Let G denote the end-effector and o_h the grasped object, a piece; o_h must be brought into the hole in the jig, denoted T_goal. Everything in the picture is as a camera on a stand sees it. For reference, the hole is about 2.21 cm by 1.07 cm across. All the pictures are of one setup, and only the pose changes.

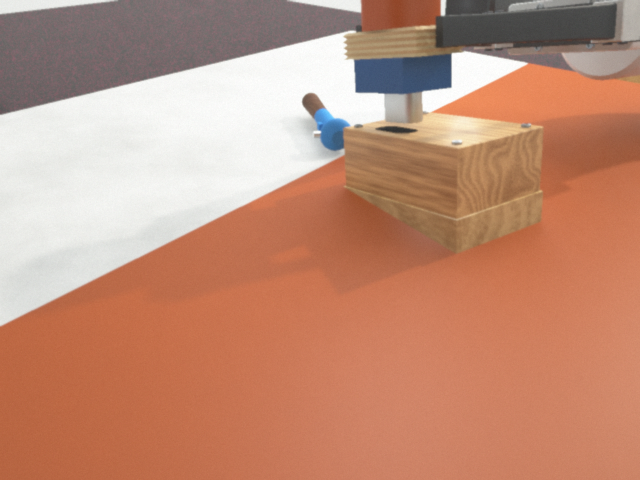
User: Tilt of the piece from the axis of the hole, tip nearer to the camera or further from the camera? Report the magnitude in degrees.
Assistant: Nearer, 3°
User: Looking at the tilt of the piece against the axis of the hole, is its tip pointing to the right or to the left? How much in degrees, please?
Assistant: Right, 1°
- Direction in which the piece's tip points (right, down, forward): [0.07, 0.95, 0.29]

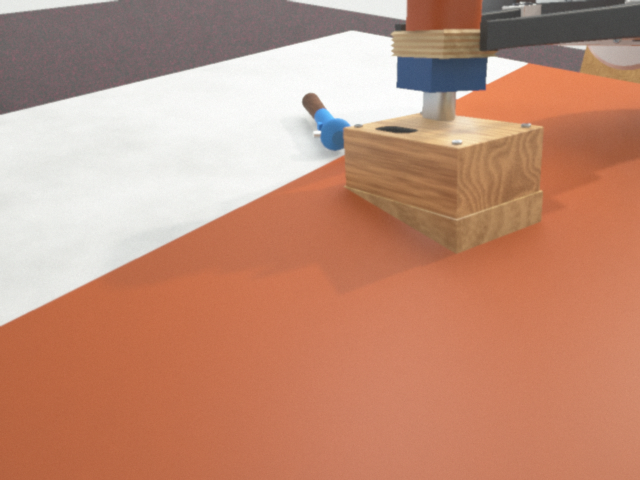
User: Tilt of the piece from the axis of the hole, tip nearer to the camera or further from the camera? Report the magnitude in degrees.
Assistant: Nearer, 3°
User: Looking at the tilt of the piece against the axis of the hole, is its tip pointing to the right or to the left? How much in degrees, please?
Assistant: Left, 3°
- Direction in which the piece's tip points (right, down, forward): [0.01, 0.95, 0.31]
